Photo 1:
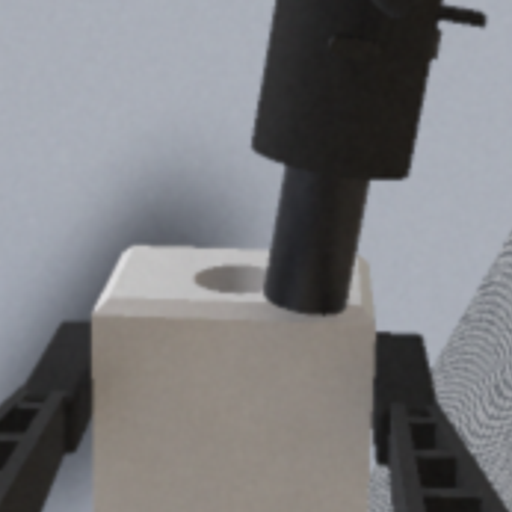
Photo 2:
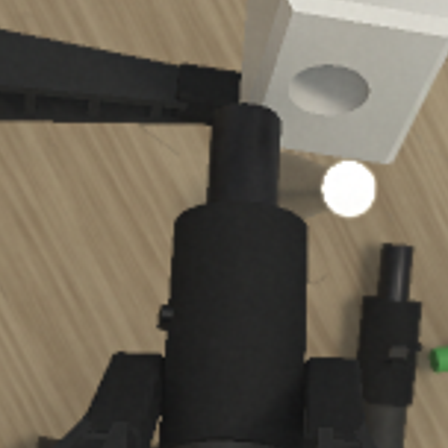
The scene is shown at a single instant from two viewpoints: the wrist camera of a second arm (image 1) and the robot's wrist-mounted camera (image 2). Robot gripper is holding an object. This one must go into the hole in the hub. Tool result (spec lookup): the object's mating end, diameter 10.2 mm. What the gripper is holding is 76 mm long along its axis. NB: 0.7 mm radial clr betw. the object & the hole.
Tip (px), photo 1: [304, 301]
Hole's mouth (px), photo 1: [238, 278]
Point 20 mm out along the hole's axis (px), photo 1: [241, 124]
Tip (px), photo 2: [246, 119]
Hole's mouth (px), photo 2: [328, 90]
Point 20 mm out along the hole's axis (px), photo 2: [326, 208]
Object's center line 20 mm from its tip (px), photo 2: [240, 245]
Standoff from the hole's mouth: 0.09 cm
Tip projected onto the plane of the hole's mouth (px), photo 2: [246, 114]
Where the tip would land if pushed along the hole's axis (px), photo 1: [304, 308]

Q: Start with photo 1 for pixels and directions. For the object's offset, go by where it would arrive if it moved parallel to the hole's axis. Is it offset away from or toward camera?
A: Toward

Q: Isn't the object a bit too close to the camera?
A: Yes

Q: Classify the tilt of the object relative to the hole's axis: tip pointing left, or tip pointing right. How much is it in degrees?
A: 8.3 degrees left

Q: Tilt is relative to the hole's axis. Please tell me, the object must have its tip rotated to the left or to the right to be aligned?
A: To the right.

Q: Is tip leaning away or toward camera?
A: toward

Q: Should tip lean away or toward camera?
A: away
